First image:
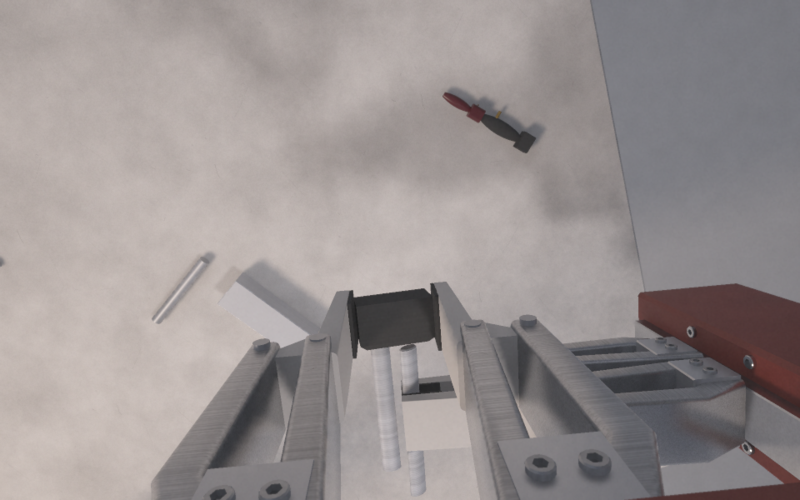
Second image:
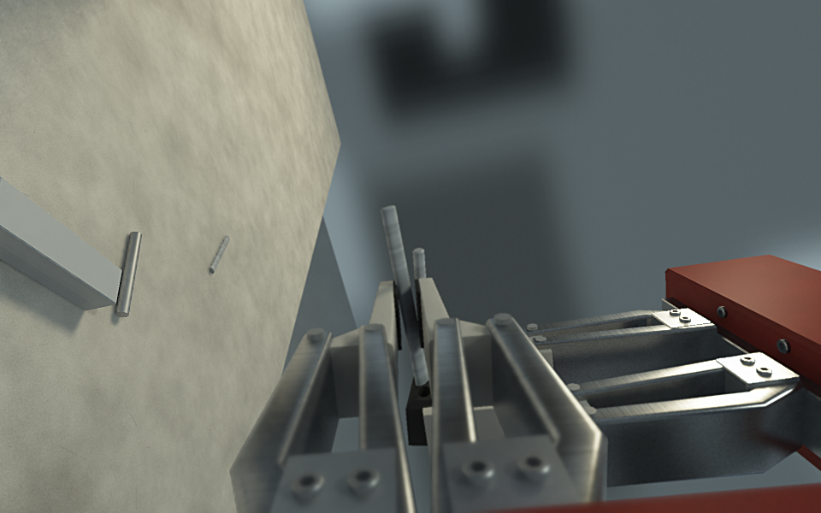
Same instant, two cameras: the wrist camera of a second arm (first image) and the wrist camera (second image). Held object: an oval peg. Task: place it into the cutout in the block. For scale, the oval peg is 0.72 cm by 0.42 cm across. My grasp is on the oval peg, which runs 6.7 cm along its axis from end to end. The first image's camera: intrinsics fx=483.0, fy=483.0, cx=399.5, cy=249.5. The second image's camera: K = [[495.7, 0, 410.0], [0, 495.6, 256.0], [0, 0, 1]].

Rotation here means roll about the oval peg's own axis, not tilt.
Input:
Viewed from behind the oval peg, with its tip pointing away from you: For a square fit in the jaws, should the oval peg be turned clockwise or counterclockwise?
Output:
counterclockwise
